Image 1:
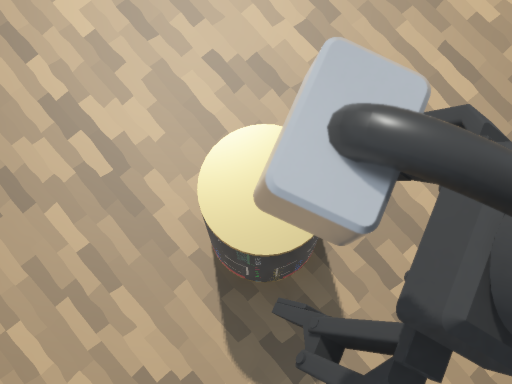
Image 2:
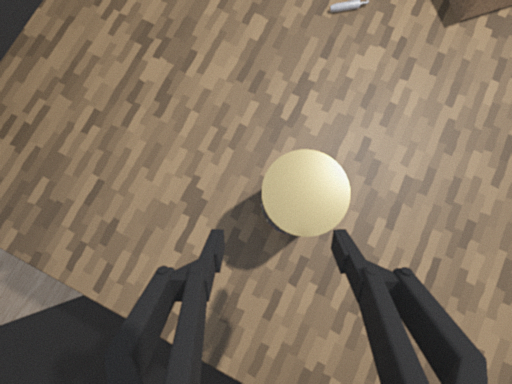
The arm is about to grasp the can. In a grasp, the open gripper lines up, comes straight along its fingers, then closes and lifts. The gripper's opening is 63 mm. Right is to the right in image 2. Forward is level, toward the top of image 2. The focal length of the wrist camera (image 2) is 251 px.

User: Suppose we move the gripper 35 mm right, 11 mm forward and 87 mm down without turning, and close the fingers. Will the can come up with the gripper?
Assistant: No

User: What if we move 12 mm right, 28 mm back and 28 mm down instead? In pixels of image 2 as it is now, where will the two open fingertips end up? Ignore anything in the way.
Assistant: [247, 278] and [340, 278]
